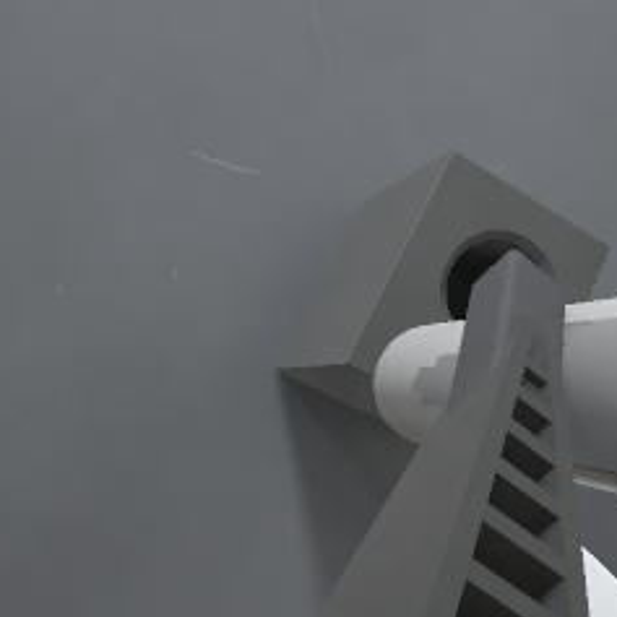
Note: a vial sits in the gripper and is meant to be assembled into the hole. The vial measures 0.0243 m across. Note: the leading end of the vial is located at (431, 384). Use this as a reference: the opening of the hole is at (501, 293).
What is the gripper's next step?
Tilt the vial's back end 3° to the far side, pivoting on its leading end. Shift the vial 17.8 mm toward the top of the picture and 24.1 mm to the far side. Then slide it straight in.
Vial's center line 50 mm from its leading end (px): (515, 388)
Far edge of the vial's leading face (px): (481, 377)
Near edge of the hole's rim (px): (449, 298)
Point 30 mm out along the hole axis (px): (557, 281)
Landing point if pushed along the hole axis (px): (408, 384)
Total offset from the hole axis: 30.0 mm
